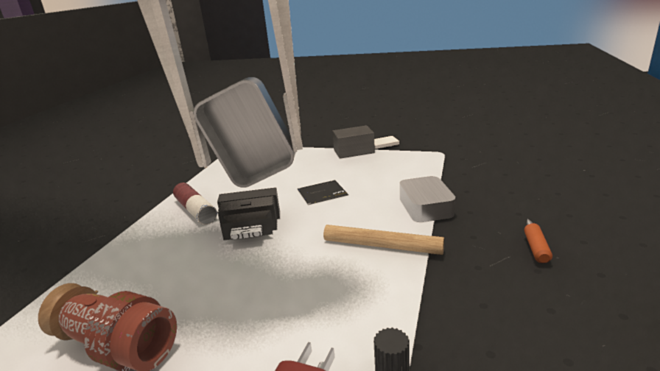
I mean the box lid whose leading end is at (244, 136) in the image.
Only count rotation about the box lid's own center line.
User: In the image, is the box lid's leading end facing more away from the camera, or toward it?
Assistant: Toward
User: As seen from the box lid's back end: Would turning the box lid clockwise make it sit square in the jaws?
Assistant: No
